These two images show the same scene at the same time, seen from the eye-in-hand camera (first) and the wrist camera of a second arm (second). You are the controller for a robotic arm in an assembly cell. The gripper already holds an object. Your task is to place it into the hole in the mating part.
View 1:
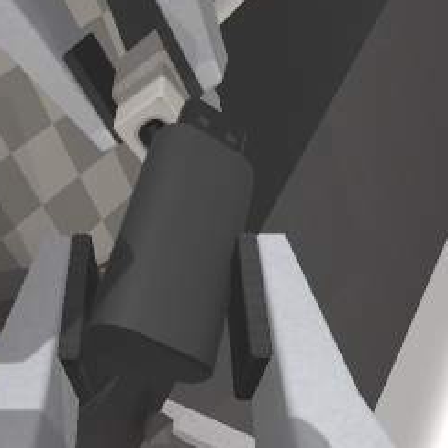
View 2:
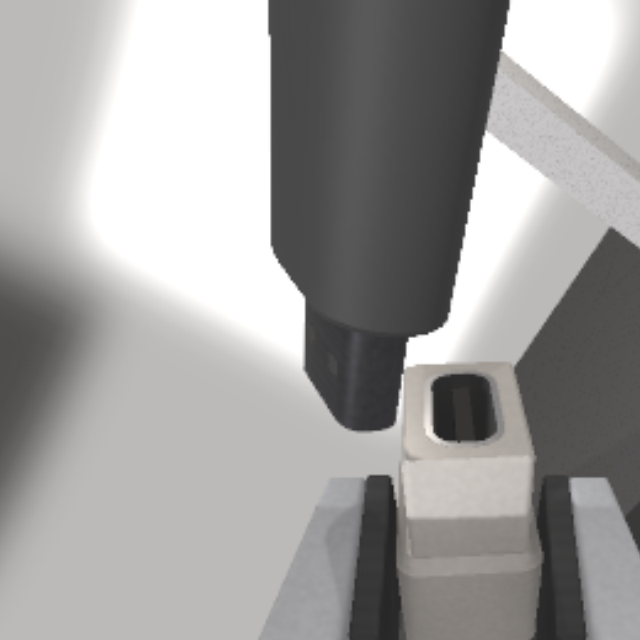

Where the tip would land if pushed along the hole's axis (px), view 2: (351, 411)
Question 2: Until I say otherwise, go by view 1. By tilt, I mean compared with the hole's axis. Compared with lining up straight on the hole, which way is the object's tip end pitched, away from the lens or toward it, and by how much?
Toward the lens, 7.5°
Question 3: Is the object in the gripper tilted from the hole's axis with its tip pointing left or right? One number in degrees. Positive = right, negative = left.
11.1
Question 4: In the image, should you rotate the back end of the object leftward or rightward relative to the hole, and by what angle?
Rightward, 11.1°
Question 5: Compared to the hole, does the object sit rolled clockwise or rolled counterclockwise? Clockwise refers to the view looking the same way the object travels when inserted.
Counterclockwise
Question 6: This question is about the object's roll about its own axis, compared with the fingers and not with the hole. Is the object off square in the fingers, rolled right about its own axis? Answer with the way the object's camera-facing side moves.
Yes
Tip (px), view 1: (213, 123)
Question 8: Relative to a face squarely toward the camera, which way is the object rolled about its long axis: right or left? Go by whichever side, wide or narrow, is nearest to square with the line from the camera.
Right
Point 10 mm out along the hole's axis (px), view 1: (163, 183)
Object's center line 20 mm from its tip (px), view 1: (188, 211)
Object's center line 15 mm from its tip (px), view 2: (364, 207)
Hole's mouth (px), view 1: (165, 149)
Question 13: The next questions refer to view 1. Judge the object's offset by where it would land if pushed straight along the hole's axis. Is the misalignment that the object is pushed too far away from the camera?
No
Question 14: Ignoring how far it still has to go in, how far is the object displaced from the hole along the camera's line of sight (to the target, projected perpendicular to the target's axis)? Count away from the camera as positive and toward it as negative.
-6.0 mm
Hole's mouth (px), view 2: (462, 405)
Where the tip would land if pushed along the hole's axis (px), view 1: (213, 118)
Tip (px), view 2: (348, 395)
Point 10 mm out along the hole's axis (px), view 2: (460, 292)
